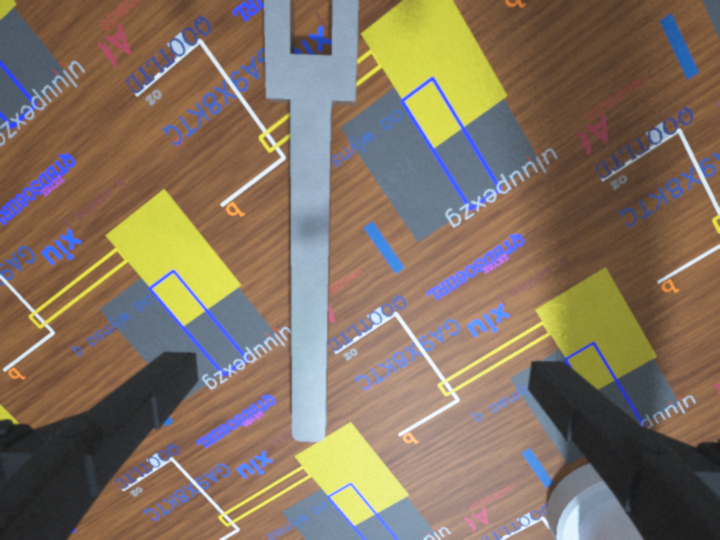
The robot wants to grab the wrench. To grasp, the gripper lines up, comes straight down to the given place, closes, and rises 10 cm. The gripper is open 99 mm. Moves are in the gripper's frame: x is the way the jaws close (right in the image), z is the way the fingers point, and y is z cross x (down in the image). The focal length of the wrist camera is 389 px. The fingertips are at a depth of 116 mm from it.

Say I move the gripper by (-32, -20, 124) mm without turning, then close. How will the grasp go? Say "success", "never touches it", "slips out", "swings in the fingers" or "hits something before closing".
never touches it

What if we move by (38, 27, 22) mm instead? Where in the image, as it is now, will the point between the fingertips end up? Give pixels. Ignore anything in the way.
(463, 408)

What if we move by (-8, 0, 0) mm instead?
(336, 370)

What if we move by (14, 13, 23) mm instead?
(400, 372)

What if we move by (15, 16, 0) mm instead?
(410, 418)

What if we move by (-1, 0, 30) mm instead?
(361, 331)

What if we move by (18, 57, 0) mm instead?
(413, 529)

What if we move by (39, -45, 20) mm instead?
(489, 215)

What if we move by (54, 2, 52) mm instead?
(490, 319)
